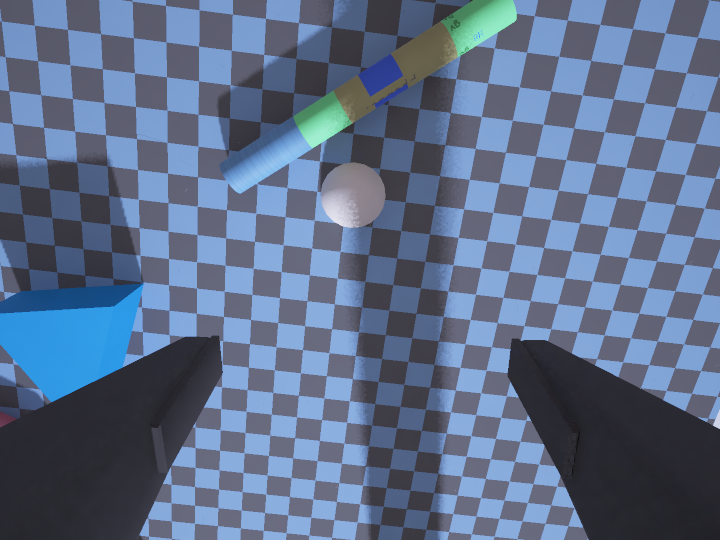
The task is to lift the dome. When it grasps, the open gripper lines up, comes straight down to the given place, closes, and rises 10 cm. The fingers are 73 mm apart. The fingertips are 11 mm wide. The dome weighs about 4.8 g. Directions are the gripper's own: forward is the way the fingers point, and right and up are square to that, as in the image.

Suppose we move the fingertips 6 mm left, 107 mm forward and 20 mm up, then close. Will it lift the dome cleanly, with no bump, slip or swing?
No
